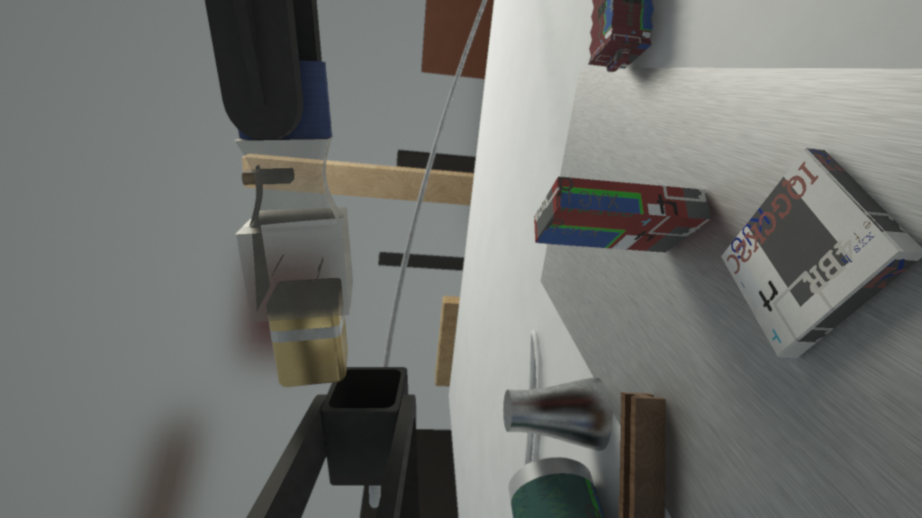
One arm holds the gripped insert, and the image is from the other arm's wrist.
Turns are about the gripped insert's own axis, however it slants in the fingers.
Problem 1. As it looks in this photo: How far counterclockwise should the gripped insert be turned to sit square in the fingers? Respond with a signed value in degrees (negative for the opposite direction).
-14.5
